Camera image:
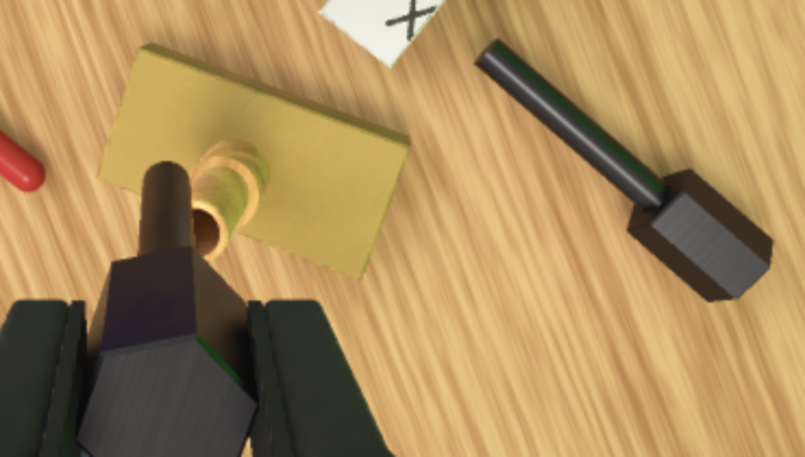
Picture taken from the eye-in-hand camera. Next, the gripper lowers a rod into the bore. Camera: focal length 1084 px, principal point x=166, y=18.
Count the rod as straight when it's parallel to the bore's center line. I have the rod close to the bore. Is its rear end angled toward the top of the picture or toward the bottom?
Bottom

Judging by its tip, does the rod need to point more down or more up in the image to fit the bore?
down

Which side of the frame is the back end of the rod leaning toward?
Right

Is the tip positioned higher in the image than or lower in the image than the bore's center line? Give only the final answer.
higher

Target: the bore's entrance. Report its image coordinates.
x=194, y=232

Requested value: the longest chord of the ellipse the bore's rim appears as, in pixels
51

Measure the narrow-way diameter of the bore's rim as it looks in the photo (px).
49

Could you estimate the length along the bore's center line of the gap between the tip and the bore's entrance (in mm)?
19

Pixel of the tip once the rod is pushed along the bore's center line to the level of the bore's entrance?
x=187, y=162
